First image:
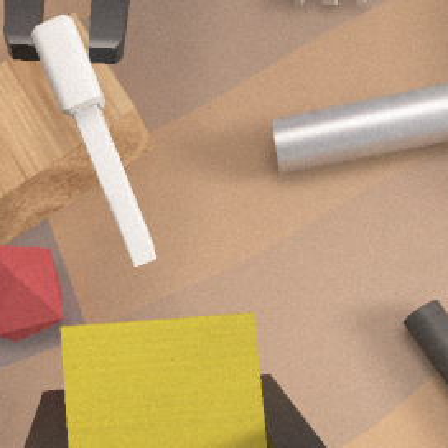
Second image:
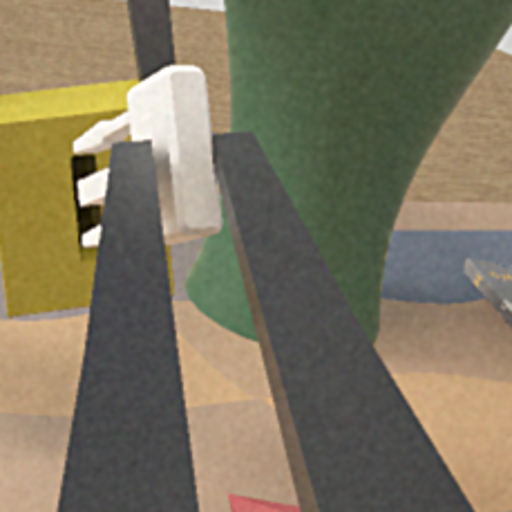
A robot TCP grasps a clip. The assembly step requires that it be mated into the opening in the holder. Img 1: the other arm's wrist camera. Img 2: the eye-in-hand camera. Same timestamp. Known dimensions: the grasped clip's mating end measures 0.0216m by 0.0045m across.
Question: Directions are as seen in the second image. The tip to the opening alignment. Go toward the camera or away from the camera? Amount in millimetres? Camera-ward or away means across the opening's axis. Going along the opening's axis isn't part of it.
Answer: Away, 7.2 mm

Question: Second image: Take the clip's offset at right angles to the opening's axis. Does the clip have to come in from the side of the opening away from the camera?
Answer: No

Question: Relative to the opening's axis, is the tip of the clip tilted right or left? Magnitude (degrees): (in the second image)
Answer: Left, 23°

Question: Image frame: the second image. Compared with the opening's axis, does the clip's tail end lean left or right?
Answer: Right

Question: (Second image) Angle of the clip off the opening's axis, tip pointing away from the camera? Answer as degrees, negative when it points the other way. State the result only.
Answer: +18

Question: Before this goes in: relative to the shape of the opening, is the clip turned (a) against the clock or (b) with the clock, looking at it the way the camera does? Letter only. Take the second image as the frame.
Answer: b

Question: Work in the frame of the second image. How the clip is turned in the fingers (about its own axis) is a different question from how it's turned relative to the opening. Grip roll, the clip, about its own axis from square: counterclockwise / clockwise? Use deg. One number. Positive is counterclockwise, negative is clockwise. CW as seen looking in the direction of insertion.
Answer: +1

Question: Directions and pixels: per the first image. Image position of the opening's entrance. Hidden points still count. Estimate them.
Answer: (147, 338)

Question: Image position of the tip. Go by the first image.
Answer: (144, 256)

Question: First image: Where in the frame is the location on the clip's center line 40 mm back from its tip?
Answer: (62, 50)

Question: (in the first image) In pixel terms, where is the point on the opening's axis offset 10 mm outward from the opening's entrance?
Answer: (143, 290)

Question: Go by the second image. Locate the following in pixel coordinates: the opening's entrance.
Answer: (88, 208)

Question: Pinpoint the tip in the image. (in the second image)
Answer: (89, 193)

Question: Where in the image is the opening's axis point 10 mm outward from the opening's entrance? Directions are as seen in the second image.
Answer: (93, 223)

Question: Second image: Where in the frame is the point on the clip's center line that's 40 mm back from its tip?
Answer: (184, 152)

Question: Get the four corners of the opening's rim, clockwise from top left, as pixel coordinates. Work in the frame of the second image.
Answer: (69, 155), (95, 152), (106, 259), (80, 263)

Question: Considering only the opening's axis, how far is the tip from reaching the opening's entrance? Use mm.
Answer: 15.0 mm

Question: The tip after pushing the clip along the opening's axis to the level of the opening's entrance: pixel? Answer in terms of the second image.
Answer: (82, 173)

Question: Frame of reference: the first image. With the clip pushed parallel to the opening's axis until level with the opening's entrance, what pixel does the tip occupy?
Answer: (150, 332)

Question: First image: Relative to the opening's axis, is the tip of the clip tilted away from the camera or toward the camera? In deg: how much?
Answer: Away, 23°

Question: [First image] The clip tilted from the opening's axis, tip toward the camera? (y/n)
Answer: No
